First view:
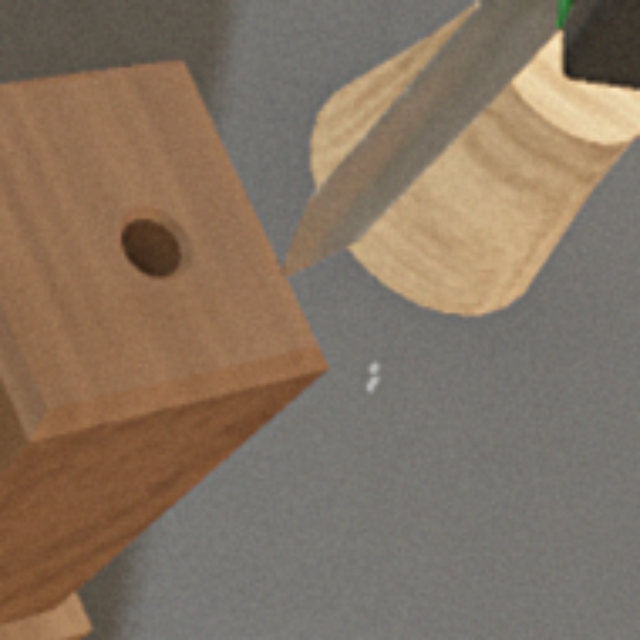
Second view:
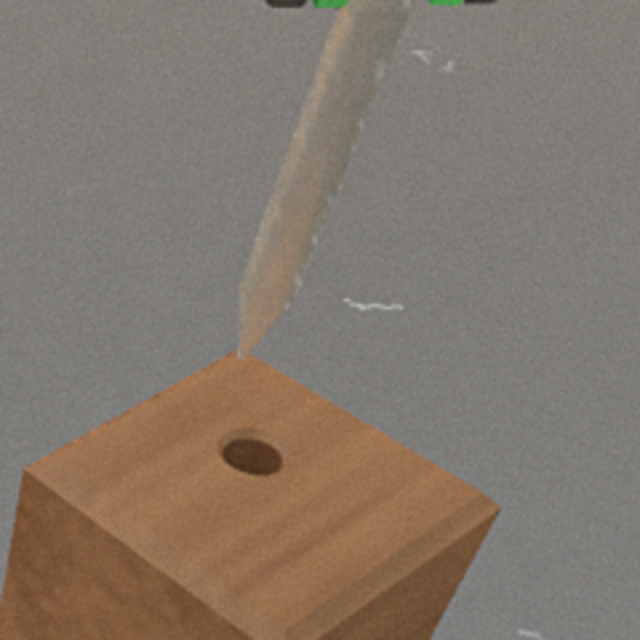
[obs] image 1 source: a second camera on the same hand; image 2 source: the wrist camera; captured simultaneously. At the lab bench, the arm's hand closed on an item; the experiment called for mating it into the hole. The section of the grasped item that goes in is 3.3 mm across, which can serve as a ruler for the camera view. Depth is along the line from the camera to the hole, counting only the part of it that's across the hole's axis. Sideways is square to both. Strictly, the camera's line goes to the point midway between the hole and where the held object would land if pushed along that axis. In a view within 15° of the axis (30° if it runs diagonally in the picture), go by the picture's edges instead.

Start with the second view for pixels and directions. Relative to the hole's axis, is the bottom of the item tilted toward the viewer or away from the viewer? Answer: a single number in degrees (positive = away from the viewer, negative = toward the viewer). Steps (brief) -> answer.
If it were straight, the item would be seen about 56° from end-on
It's seen about 54° from end-on
Its top leans 56 - 54 = 2° toward the viewer, so its bottom points away from the viewer
So: +2
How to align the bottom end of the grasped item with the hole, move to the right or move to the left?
right
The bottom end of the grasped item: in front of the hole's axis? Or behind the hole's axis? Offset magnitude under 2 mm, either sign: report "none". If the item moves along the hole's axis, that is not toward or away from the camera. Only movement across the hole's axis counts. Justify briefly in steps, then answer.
The second view: bottom at (241, 357), hole at (254, 451)
The first view: bottom at (284, 273), hole at (155, 243)
Let g be the gap along the axis, d the offset away from the second view's camera, and s the offset to the right in the second view
s ≈ -2.5 mm
In the second view it looks 5.5 mm out along the axis: 0.79 g + 0.61 d + 0.01 s = 5.5
In the first view it looks 6.2 mm across the axis (right is positive): 1.0 d - 0.02 s = 6.2
Solving: g = 2.2 mm, d = 6.2 mm
So: behind
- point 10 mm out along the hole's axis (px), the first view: (258, 120)
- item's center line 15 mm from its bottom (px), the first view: (458, 83)
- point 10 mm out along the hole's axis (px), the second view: (301, 313)
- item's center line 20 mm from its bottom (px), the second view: (358, 50)
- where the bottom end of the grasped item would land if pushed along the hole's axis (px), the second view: (233, 384)
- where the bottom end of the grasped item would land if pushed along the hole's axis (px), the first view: (262, 295)
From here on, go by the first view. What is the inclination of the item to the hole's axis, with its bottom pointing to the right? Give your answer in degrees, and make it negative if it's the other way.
+2
